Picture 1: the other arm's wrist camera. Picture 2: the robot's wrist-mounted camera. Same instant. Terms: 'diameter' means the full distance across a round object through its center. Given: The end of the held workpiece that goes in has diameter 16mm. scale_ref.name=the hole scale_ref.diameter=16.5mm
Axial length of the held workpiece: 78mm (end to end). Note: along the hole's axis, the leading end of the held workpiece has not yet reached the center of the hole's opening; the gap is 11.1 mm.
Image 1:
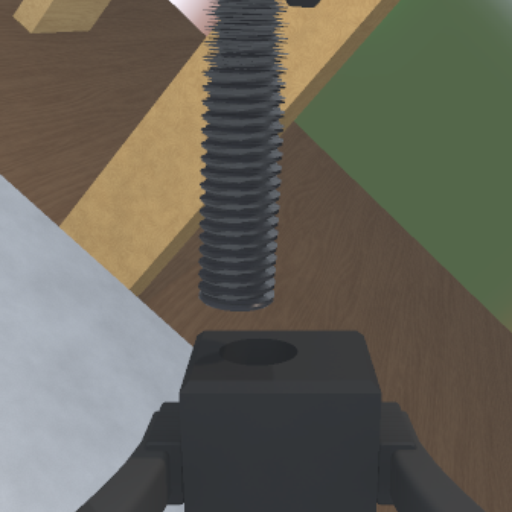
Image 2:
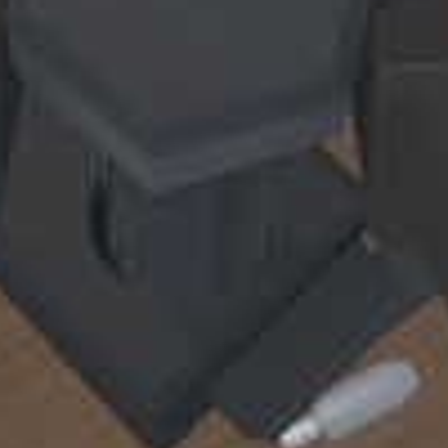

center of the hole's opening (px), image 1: (258, 351)
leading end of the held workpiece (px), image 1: (236, 298)
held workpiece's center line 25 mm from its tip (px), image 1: (240, 176)
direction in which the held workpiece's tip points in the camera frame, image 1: [-0.06, 0.92, 0.40]
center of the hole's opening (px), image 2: (165, 215)
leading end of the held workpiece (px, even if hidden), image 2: (188, 235)
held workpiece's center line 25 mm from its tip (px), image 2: (190, 166)
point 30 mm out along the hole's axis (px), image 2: (164, 160)
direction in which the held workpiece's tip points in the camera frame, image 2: [-0.02, 0.41, 0.91]
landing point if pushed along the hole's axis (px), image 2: (187, 252)
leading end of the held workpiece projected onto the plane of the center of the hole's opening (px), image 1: (237, 349)

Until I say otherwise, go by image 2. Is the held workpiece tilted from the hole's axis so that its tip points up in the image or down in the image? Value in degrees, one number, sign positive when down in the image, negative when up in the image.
5

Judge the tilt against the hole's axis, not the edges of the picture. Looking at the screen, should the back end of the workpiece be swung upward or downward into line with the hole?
downward

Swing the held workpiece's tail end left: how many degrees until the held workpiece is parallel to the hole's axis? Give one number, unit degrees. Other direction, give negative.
0

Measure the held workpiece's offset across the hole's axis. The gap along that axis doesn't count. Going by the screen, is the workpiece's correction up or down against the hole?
The correction is up on the screen.
